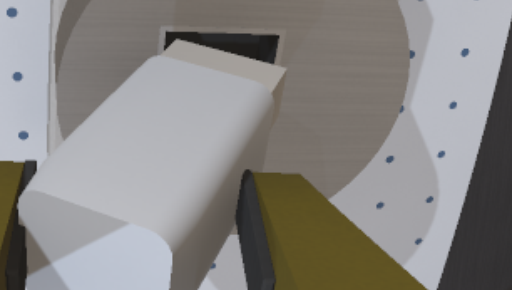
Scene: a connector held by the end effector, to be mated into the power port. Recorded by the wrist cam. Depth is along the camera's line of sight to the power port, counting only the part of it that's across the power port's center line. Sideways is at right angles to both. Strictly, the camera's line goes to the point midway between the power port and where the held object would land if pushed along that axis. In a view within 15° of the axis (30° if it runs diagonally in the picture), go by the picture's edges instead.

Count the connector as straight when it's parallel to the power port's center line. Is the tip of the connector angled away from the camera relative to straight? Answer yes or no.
yes
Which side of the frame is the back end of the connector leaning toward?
Left
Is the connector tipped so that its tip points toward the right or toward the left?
Its tip points toward the right.
